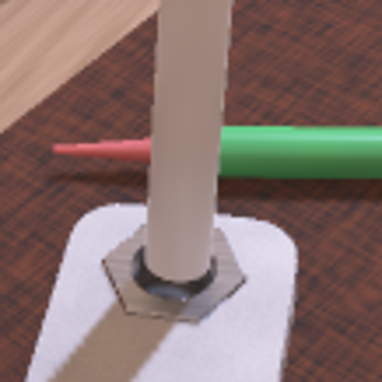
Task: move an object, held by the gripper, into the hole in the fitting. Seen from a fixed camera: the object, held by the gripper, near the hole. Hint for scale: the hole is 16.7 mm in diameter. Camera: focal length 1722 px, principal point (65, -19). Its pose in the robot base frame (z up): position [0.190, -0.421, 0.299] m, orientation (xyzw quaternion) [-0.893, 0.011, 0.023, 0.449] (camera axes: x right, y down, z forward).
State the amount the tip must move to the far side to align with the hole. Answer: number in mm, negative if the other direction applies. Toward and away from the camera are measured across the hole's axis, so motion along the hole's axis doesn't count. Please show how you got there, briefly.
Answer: Tip at (177, 259), hole at (173, 267)
Gap along the axis ≈ 2.4 mm
Pushed straight in, it lands at (177, 266)
Its miss has a component of 0.6 px to the far side
Scale that way ≈ 3.22 px/mm
Offset = 0.6 / 3.22 = 0.2 mm
Answer: -0.2
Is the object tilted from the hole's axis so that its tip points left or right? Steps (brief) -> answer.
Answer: Tip at (177, 259)
50 mm back along its center line: (190, 78)
If it were straight, that would be at (174, 89)
The difference has a component of 16.0 px right
At about 4.79 px/mm, that's 16.0 / 4.79 = 3.3 mm
Its back end leans asin(3.3 / 50) = 4° that way, so its tip points left
Answer: Left
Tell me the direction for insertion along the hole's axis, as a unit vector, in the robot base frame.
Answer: [0.00, 0.00, -1.00]
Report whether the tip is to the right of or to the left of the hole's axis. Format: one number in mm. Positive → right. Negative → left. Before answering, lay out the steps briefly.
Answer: Tip at (177, 259), hole at (173, 267)
Gap along the axis ≈ 2.4 mm
Pushed straight in, it lands at (177, 266)
Its miss has a component of 3.9 px right
Scale that way ≈ 4.42 px/mm
Offset = 3.9 / 4.42 = 0.9 mm
Answer: 0.9
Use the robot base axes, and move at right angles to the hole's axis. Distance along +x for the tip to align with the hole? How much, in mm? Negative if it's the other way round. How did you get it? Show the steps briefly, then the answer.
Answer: Move right ≈ -0.9 mm, along [1.00, -0.04, 0.00]
Move to the far side ≈ -0.2 mm, along [0.04, 1.00, 0.00]
x: -0.9 × 1.0 + -0.2 × 0.04 = -0.9 mm
Answer: -0.9
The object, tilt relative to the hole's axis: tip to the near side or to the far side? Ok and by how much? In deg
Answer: Near side, 5°
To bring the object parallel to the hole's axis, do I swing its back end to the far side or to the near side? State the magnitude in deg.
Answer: Near side, 5°
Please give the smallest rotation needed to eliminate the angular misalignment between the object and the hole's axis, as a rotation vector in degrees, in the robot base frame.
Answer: [5, -4, 0]
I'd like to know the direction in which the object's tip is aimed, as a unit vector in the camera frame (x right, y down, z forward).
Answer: [-0.02, 0.85, 0.53]
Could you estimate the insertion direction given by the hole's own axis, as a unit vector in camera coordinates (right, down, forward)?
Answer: [0.05, 0.80, 0.60]
